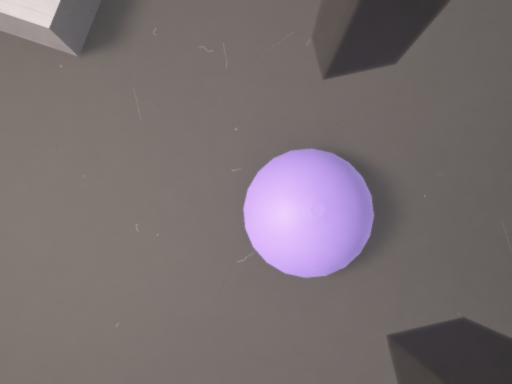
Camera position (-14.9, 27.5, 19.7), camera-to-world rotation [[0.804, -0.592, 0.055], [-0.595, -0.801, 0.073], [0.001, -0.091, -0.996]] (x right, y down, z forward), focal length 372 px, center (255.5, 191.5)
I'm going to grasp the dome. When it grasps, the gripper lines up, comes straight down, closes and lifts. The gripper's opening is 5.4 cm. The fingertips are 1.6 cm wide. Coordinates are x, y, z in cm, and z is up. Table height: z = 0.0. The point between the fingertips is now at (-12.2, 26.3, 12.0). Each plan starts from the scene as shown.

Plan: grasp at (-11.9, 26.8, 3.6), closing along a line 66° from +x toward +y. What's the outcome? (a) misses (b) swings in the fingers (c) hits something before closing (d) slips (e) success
a

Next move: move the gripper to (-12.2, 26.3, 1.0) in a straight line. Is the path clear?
No.

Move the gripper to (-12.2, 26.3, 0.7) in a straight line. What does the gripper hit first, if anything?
The dome
